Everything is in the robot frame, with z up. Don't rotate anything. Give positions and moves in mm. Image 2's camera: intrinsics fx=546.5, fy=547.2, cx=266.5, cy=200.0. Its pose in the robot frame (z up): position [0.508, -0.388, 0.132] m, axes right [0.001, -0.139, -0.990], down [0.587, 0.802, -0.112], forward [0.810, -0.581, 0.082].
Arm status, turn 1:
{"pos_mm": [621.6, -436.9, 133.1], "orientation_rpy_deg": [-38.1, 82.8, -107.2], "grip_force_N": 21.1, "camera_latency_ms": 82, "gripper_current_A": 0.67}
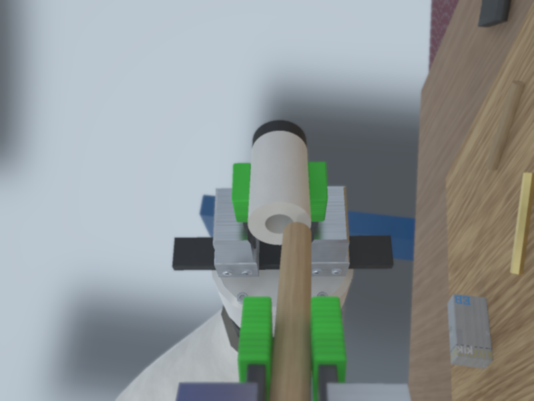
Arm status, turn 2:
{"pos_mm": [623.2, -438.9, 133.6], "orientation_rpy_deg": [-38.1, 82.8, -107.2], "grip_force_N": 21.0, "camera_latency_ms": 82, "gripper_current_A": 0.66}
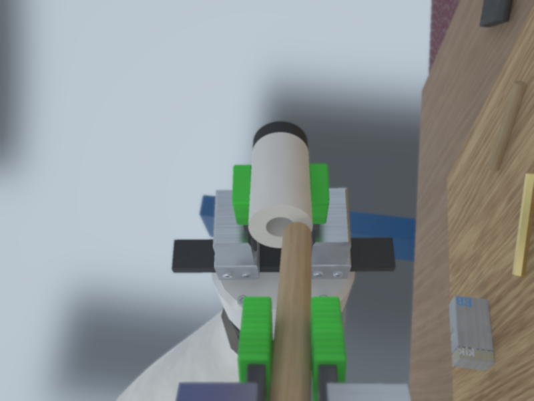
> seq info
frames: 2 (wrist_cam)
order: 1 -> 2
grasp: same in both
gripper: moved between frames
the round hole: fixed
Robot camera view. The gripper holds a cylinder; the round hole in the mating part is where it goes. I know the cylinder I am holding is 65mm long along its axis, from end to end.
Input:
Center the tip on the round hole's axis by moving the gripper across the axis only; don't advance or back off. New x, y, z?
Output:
[622.4, -438.4, 138.5]
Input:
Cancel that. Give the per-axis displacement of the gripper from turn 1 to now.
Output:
[1.6, -2.0, 0.5]
